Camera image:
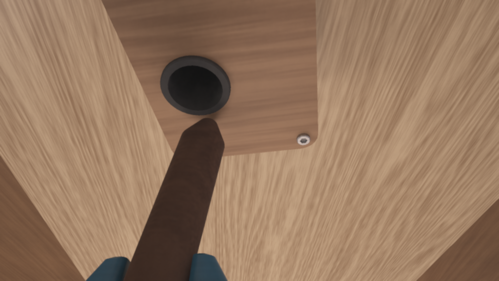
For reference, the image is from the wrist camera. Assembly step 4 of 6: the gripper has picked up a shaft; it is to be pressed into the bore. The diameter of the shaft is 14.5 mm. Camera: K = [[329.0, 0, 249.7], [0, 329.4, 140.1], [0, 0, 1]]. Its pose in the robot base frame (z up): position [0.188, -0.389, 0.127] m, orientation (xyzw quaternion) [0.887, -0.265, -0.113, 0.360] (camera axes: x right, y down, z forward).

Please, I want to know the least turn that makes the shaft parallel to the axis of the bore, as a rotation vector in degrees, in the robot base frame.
[3, 6, 0]
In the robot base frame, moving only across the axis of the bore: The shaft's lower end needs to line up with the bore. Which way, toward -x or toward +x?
+x
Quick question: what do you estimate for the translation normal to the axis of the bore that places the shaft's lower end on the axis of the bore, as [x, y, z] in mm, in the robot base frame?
[4.9, 13.1, 0.0]
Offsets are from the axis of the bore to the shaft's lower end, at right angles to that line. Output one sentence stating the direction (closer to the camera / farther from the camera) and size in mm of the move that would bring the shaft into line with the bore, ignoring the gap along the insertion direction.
Move it 12.5 mm closer to the camera.
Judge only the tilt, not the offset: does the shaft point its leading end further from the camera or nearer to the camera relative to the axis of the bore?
nearer
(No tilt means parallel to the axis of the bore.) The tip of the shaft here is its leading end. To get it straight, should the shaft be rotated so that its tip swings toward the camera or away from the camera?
Away from the camera
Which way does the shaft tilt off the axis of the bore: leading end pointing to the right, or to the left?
right
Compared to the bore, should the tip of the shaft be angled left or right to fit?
Left.
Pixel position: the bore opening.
[195, 89]
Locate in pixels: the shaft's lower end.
[208, 124]
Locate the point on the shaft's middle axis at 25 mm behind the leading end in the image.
[189, 182]
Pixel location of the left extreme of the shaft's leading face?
[199, 122]
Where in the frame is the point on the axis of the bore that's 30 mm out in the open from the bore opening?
[180, 159]
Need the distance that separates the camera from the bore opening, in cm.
10.7 cm
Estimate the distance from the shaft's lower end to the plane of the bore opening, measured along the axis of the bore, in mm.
1.6
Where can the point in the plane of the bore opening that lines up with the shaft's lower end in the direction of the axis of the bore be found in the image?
[209, 121]
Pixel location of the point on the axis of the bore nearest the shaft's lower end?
[194, 92]
